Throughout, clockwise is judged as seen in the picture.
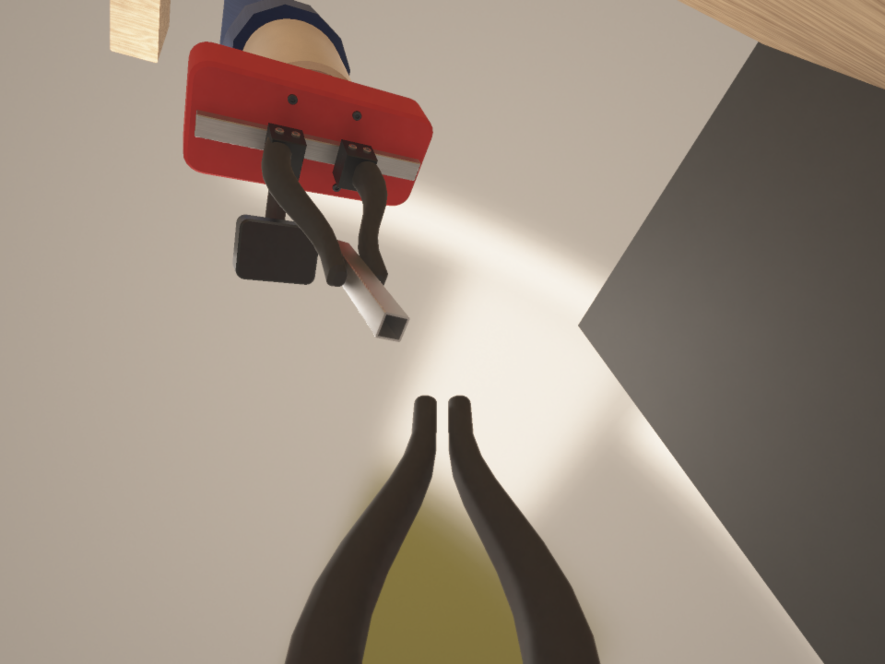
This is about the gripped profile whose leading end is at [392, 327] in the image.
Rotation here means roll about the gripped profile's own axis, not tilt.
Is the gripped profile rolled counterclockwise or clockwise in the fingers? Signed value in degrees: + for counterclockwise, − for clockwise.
-9
